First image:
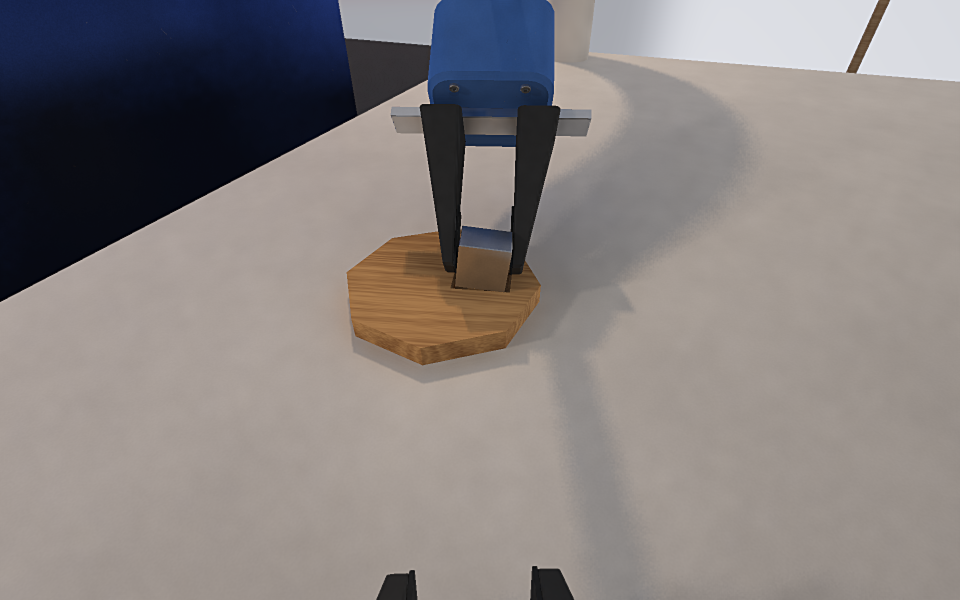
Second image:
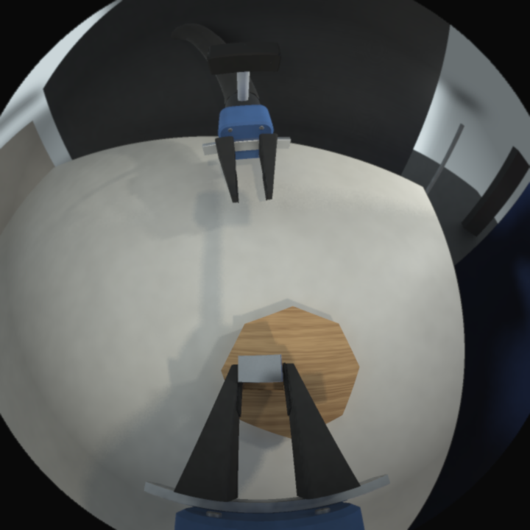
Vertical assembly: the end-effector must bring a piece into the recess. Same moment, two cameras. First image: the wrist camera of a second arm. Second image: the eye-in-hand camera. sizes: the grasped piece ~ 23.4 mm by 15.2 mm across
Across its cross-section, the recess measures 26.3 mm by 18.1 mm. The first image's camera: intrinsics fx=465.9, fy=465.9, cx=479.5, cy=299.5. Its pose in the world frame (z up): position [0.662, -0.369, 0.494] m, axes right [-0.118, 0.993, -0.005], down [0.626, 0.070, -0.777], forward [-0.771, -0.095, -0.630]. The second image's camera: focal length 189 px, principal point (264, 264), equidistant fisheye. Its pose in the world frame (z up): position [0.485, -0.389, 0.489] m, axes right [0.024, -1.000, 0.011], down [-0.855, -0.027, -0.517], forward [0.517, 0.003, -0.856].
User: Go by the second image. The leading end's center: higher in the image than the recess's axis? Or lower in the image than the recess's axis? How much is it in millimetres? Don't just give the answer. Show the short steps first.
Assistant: Leading end at (264, 371), recess at (264, 377)
Gap along the axis ≈ 2.1 mm
Pushed straight in, it lands at (264, 371)
Its miss has a component of 5.8 px toward the top of the picture
Scale that way ≈ 1.44 px/mm
Offset = 5.8 / 1.44 = 4.0 mm
So: 4.0 mm higher
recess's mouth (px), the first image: (482, 277)
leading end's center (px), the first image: (480, 279)
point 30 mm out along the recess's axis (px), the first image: (482, 224)
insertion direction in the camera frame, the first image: [0.01, 0.78, 0.63]
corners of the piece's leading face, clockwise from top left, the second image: (246, 360), (282, 359), (283, 381), (246, 382)
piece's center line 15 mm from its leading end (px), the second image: (261, 370)
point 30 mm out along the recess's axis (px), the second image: (264, 380)
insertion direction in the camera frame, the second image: [-0.01, 0.52, 0.86]
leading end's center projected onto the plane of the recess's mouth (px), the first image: (480, 282)

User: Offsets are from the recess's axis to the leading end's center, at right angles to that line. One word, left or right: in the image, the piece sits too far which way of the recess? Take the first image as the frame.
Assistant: left

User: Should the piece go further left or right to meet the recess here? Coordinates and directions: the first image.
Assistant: right
